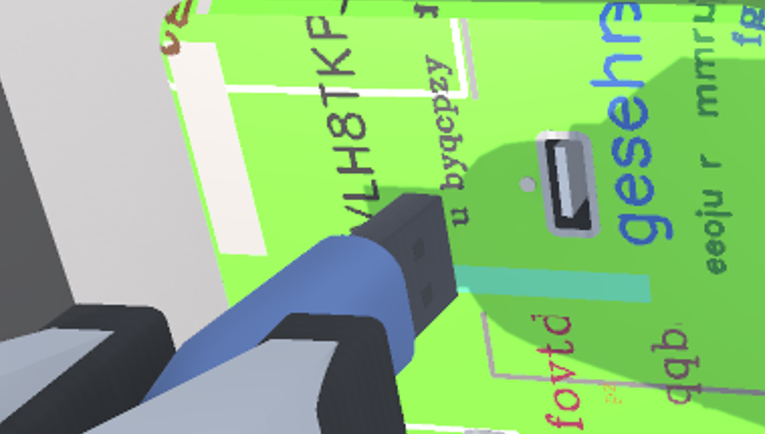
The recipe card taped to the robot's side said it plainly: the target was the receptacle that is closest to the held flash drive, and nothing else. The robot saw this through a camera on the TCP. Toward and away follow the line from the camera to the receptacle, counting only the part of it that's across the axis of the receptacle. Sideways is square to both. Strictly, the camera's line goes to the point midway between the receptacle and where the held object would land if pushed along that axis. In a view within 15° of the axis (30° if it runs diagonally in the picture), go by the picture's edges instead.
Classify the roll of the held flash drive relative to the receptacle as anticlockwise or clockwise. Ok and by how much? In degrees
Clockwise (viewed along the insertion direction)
0 deg

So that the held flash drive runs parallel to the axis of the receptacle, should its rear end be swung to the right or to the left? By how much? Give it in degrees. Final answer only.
right, 4 deg

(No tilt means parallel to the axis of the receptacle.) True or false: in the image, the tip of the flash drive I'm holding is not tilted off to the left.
True
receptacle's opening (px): [568, 185]
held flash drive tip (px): [432, 244]
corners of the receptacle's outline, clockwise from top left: [544, 138], [582, 140], [592, 230], [555, 228]
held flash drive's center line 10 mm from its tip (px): [379, 291]
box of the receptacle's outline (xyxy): [544, 138, 592, 230]
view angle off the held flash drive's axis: 41 deg
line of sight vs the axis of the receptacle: 31 deg
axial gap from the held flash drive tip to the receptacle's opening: 24.7 mm
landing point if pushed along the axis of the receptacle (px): [516, 153]
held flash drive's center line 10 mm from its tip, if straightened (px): [387, 292]
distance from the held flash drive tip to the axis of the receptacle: 7.5 mm
